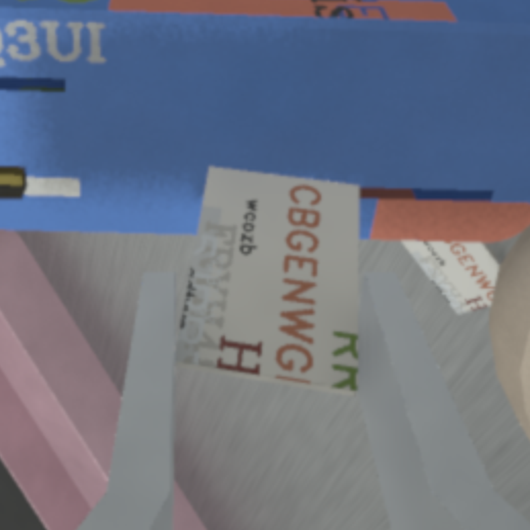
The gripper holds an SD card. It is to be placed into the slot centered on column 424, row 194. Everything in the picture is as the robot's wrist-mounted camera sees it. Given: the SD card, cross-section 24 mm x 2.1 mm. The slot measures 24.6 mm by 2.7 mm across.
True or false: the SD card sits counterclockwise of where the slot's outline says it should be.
True.
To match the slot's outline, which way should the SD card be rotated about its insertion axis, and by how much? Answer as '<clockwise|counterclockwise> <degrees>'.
clockwise 2
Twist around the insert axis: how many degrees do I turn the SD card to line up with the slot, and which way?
2°, clockwise
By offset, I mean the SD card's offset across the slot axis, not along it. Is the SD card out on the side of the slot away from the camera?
No
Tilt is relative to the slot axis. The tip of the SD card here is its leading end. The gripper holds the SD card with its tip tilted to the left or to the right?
The tip is tilted to the right.
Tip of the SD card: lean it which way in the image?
Left
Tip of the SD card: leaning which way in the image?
Right
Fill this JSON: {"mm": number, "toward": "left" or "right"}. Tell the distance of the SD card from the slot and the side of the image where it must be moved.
{"mm": 22.2, "toward": "right"}
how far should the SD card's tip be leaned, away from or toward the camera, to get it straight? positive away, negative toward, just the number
+11°
